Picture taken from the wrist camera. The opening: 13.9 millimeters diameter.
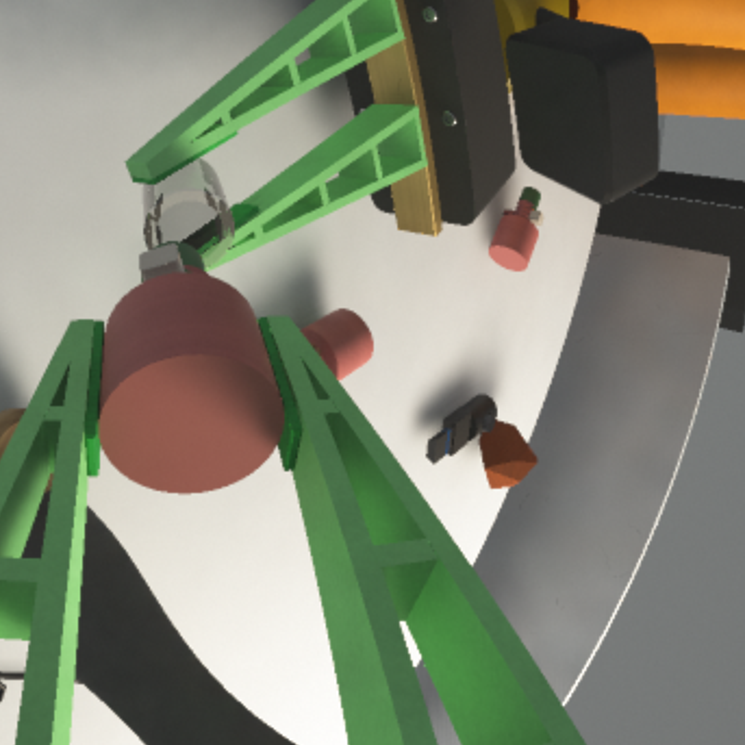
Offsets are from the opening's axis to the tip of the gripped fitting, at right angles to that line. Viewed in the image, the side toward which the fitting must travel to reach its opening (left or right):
Right
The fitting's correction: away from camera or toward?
Toward the camera.
